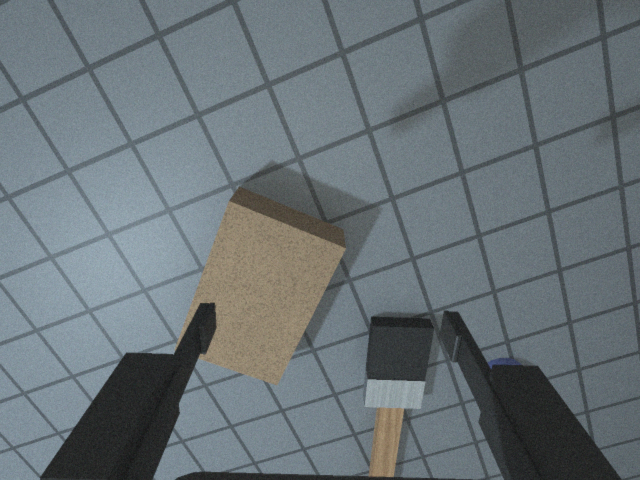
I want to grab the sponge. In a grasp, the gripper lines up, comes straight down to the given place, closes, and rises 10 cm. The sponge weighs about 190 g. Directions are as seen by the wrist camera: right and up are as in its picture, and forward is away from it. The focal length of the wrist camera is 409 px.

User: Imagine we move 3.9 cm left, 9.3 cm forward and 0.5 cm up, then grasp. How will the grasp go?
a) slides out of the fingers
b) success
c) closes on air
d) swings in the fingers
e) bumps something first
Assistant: b
